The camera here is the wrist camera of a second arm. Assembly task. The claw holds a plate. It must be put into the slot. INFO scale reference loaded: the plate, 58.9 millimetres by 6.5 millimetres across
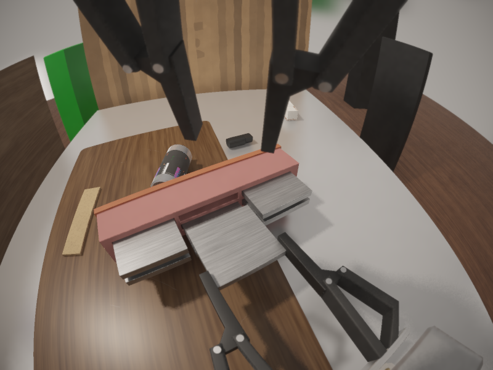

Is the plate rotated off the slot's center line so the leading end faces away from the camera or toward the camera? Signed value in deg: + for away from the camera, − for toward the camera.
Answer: 0
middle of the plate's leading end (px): (218, 219)
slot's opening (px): (209, 207)
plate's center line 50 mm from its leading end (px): (248, 263)
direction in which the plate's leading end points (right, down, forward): [-0.52, -0.57, 0.64]
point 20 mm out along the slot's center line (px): (219, 221)
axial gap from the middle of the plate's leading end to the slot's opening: 17 mm
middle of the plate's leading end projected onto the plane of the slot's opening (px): (209, 207)
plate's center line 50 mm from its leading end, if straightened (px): (248, 264)
